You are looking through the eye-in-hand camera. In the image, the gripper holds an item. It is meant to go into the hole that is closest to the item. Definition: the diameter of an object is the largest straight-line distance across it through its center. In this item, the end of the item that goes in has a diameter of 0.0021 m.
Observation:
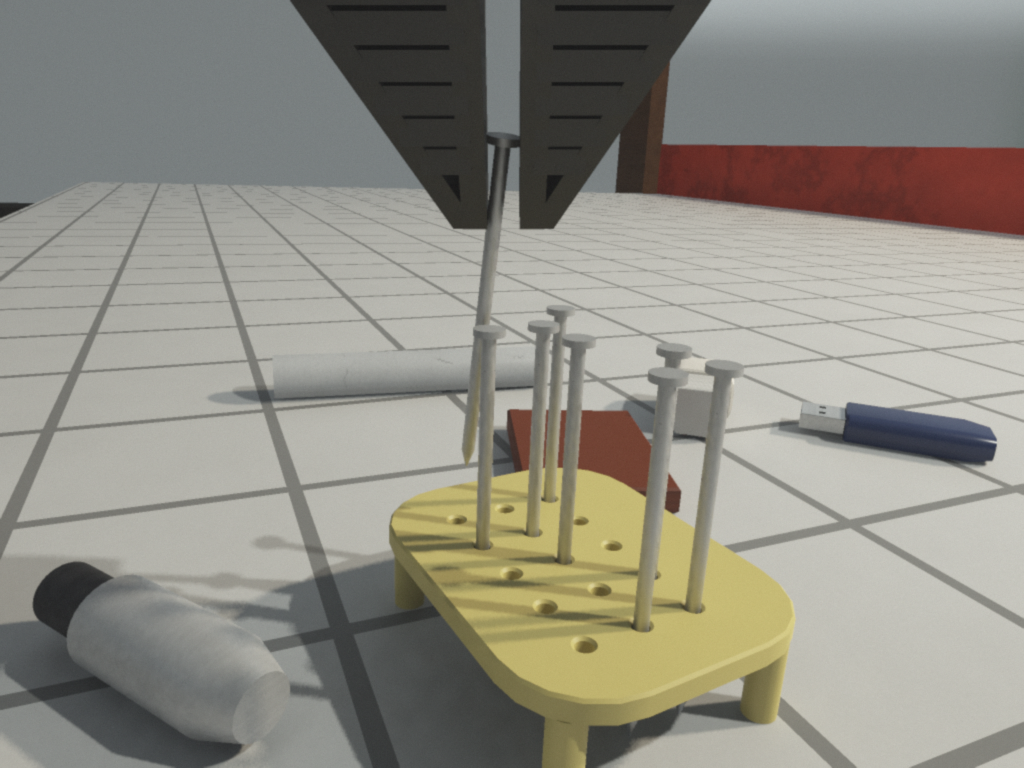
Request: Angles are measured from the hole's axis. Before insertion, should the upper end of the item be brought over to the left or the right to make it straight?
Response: left
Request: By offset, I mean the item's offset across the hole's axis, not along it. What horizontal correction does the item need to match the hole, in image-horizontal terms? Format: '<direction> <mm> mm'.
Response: left 1.3 mm
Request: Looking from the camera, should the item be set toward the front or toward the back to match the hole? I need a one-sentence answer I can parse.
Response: It should be set toward the front.
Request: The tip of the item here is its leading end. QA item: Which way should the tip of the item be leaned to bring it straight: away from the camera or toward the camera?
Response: The tip should be leaned 11° toward the camera.
